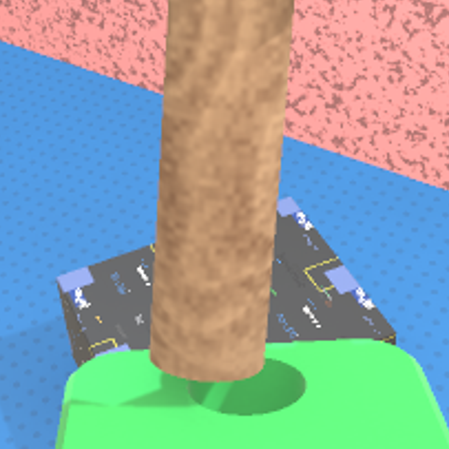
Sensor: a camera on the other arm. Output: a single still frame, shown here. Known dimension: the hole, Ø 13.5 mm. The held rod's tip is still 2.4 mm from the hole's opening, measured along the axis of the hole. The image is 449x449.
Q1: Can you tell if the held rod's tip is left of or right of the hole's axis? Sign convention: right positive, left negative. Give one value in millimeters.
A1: -4
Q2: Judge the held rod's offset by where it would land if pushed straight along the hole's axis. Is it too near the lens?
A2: No
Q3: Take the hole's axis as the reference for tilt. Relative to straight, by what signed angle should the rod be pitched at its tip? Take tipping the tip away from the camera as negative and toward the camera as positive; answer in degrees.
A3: -5.9°
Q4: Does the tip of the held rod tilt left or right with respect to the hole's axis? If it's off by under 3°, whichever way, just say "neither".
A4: left
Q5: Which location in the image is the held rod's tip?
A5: [206, 358]
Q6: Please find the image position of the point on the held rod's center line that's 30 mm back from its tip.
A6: [224, 99]
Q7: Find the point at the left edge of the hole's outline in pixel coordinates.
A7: [187, 386]
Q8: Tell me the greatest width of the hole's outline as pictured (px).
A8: 119 px
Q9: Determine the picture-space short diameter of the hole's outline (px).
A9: 58 px
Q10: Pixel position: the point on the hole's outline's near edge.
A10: [249, 415]
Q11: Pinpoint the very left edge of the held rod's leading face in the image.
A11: [149, 355]
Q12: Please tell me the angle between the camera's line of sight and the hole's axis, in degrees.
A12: 60.6°
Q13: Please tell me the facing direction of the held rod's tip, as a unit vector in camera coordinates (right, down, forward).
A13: [-0.04, 0.96, 0.28]
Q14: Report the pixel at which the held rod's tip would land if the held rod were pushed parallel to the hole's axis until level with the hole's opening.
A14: [207, 377]
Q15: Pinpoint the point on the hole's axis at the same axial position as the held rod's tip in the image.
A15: [245, 365]
